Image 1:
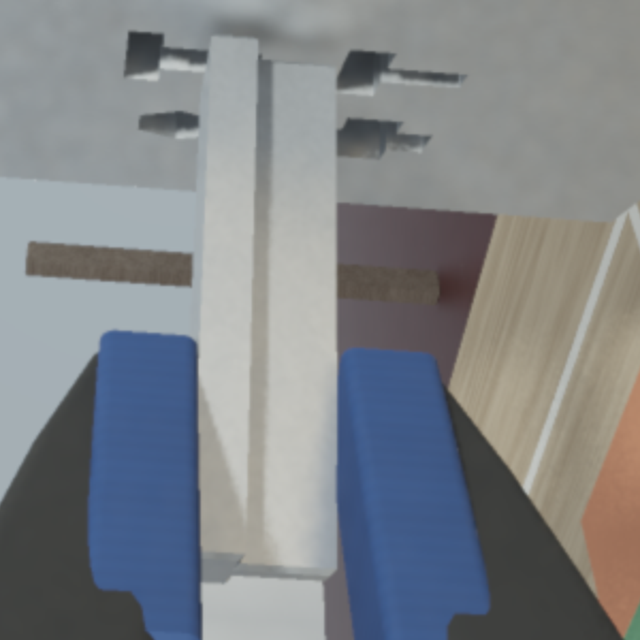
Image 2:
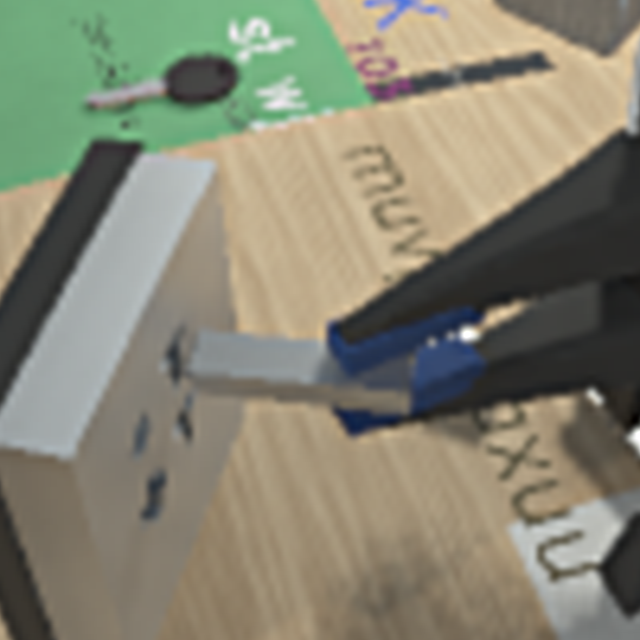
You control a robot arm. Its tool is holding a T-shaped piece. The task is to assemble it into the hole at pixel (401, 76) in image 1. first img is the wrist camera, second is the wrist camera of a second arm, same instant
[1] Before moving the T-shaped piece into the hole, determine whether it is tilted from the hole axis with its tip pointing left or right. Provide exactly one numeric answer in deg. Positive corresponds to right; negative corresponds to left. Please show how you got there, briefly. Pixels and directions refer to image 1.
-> Tip at (269, 66)
30 mm back along its center line: (263, 391)
If it were straight, that would be at (256, 400)
The difference has a component of 8.5 px right
At about 12.04 px/mm, that's 8.5 / 12.04 = 0.7 mm
Its tail end leans asin(0.7 / 30) = 1° that way, so its tip points left
Answer: -1
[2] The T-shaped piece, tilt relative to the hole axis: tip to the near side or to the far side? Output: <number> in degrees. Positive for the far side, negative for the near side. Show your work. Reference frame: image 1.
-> If it were straight, the T-shaped piece would be seen about 70° from end-on
It's seen about 63° from end-on
Its tail end leans 70 - 63 = 7° to the near side, so its tip points to the far side
Answer: 7
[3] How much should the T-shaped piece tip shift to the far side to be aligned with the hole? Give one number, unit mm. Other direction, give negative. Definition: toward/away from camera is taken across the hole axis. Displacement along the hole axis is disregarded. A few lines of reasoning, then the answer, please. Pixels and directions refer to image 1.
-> Image 1: tip at (269, 66), hole at (401, 76)
Image 2: tip at (194, 369), hole at (186, 424)
Let g be the gap along the axis, d the offset away from image 1's camera, and s the offset to the right in image 1
s ≈ -12.2 mm
In image 1 it looks -0.8 mm out along the axis: 0.94 g + 0.35 d + 0.02 s = -0.8
In image 2 it looks -11.5 mm across the axis (down is positive): 0.88 d + 0.47 s = -11.5
Solving: g = 1.8 mm, d = -6.6 mm
Answer: 6.6
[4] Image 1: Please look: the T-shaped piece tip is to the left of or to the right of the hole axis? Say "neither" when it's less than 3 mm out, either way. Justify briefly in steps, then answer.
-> Tip at (269, 66), hole at (401, 76)
Gap along the axis ≈ 1.8 mm
Pushed straight in, it lands at (270, 48)
Its miss has a component of 131.8 px left
Scale that way ≈ 10.84 px/mm
Offset = 131.8 / 10.84 = 12.2 mm
Answer: left
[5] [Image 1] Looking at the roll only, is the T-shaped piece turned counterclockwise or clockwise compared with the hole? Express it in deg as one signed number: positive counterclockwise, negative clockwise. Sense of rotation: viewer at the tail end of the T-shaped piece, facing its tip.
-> 0
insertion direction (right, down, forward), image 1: [0.06, -0.94, 0.34]
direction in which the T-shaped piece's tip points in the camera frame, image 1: [0.04, -0.89, 0.45]
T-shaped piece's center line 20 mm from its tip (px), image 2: (290, 378)
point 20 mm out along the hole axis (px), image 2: (276, 442)
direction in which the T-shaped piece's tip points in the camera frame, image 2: [-0.99, -0.11, 0.11]
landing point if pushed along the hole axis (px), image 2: (186, 368)
